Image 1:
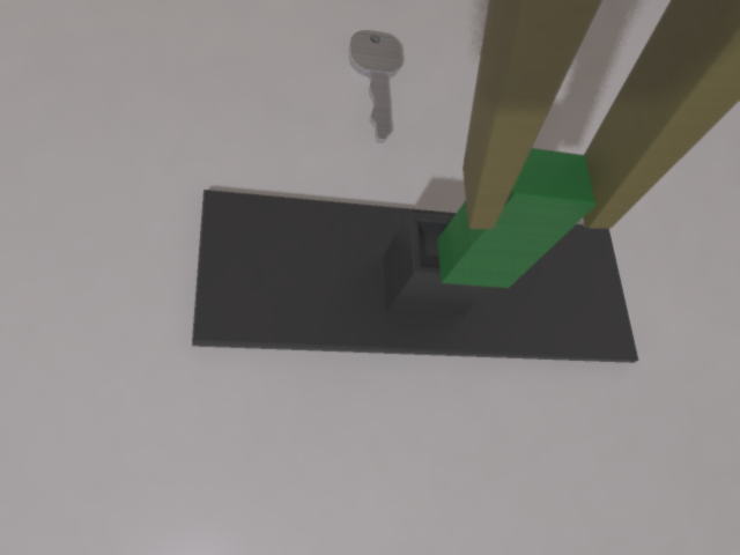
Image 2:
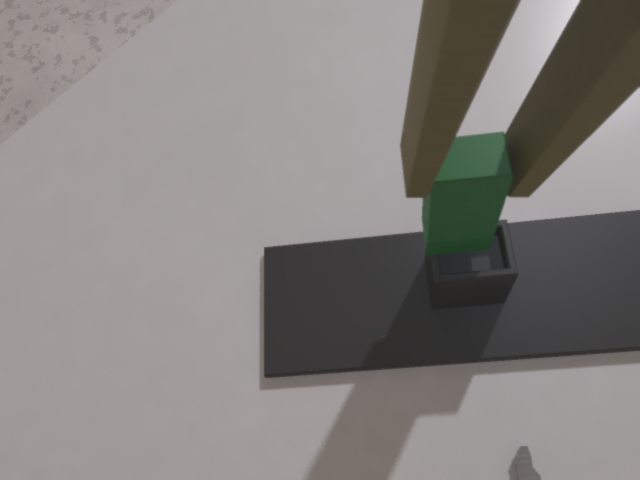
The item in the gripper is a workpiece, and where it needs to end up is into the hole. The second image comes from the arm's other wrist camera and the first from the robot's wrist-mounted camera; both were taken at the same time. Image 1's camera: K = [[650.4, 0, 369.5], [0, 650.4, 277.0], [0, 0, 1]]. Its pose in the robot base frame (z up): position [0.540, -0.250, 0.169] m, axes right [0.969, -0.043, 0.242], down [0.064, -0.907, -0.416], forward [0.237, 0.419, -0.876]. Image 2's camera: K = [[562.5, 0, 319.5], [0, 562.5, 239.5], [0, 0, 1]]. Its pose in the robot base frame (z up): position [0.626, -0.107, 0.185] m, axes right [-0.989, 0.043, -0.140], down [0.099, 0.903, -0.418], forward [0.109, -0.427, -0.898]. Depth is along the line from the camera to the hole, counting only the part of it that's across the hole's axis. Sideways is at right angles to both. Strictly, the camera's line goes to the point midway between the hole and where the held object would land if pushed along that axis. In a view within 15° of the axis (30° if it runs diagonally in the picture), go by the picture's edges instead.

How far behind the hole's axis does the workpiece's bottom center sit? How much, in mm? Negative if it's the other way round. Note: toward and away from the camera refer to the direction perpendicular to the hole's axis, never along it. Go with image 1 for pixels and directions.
-2

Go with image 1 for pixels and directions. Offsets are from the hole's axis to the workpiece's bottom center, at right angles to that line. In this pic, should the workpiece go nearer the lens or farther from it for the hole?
Farther
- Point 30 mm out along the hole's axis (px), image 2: [483, 200]
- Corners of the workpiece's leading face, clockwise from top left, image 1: [438, 242], [500, 247], [505, 286], [442, 282]
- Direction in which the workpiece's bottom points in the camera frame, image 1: [-0.24, 0.42, 0.88]

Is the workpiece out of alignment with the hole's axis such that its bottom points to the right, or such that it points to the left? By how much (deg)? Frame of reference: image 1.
0.0°

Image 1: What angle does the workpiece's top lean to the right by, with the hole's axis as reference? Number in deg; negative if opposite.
0.0
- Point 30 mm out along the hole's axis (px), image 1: [504, 181]
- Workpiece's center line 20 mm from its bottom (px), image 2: [460, 202]
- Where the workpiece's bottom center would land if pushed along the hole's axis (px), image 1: [471, 264]
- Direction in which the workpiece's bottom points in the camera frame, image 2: [0.14, 0.42, 0.90]
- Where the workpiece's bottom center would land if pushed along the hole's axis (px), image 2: [454, 234]

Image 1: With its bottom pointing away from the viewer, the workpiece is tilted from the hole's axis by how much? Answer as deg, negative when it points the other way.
0.0
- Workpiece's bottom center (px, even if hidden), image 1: [472, 264]
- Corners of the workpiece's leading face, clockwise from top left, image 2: [423, 220], [481, 214], [487, 249], [427, 254]
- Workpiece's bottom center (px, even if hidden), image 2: [454, 234]

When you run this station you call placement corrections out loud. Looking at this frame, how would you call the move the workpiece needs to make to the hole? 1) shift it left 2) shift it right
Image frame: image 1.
1

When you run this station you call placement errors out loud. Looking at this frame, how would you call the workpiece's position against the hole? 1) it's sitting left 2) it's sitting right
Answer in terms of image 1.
2
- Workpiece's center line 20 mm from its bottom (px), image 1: [505, 226]
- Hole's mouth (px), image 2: [471, 249]
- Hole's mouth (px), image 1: [455, 245]
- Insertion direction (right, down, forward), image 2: [0.14, 0.42, 0.90]

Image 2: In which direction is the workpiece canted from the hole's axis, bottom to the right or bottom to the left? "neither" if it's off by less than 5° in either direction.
neither

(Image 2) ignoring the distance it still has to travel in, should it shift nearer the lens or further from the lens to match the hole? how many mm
nearer the lens, 4 mm

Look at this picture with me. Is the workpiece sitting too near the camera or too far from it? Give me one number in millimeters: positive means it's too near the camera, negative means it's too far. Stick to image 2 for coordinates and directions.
-4 mm
